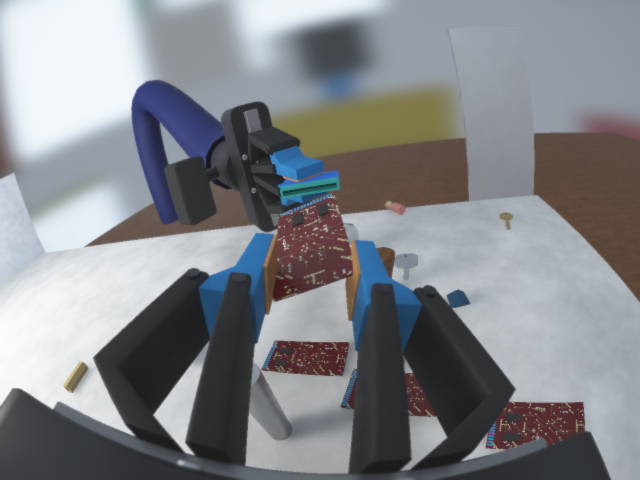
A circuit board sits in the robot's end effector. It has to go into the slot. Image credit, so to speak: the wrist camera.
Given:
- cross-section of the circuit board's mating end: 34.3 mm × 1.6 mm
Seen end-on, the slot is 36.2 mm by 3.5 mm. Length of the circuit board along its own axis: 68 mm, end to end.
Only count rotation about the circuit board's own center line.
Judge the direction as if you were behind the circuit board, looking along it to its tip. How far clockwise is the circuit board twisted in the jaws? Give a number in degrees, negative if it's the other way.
-26.1

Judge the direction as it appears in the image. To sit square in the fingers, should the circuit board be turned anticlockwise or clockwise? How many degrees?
26.1 degrees clockwise
